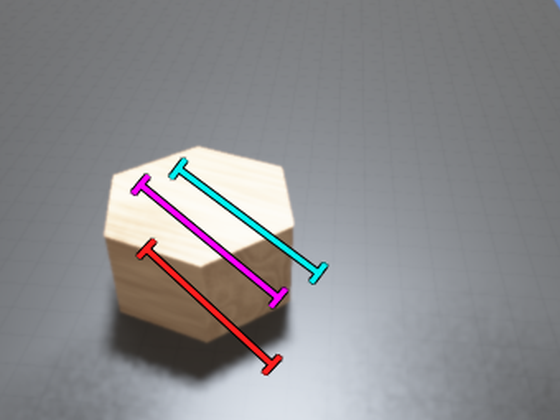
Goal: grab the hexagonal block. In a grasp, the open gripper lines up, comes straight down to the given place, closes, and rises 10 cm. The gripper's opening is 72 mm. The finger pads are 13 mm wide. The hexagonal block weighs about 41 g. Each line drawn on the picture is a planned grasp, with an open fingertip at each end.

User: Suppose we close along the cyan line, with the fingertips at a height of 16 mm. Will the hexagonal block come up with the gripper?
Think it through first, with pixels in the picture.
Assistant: Open fingertips: [178, 168] and [318, 273]
Way in: clear.
The fingers overlap it by 13 mm from their tips.
Width at the pads: 51 mm
Once gripped, the pads press on it head-on.
Weight: about 41 g
Center of mass: [202, 238], 16 mm horizontally from the middle of where it's gripped
The pads can hold that.
Answer: Yes.
